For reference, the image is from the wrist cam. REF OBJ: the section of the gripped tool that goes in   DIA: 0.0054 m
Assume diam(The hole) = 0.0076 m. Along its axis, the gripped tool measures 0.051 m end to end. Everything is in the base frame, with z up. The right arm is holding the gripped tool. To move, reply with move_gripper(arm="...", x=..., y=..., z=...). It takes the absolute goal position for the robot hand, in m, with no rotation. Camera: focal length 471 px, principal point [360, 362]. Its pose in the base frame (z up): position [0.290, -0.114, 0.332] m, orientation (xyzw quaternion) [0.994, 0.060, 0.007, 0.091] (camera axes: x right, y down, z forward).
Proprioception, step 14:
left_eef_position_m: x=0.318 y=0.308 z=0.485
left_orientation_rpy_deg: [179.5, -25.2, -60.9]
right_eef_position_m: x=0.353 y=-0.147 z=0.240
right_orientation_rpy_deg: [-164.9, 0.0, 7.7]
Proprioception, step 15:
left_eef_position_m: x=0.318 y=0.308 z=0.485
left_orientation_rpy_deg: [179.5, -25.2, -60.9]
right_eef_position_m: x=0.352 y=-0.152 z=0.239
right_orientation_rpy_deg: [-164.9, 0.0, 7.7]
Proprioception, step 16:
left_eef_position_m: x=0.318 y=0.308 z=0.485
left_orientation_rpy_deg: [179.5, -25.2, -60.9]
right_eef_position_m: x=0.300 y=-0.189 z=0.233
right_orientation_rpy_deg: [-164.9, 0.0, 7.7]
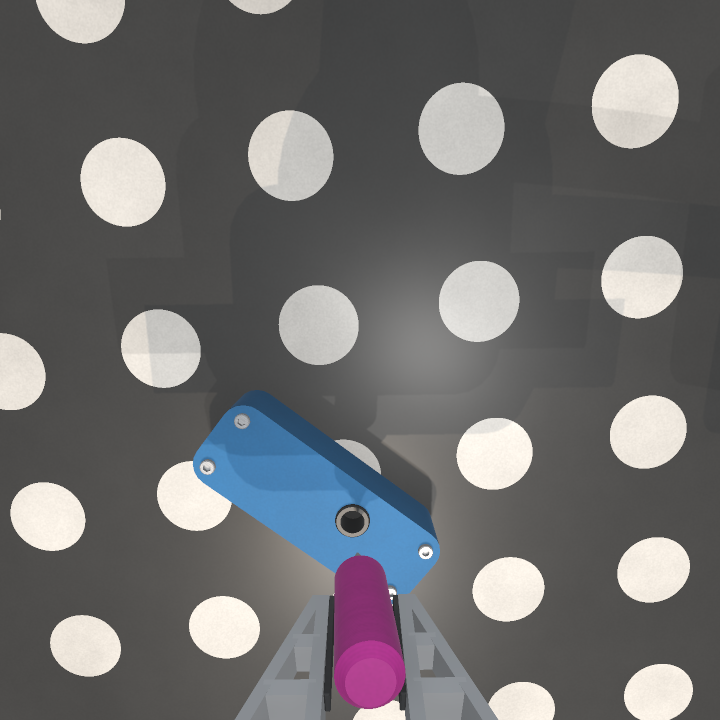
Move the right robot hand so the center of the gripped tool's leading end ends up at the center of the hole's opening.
move_gripper(arm="right", x=0.298, y=-0.185, z=0.222)
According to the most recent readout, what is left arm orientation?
[179.5, -25.2, -60.9]
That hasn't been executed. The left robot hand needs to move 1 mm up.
move_gripper(arm="left", x=0.318, y=0.308, z=0.486)
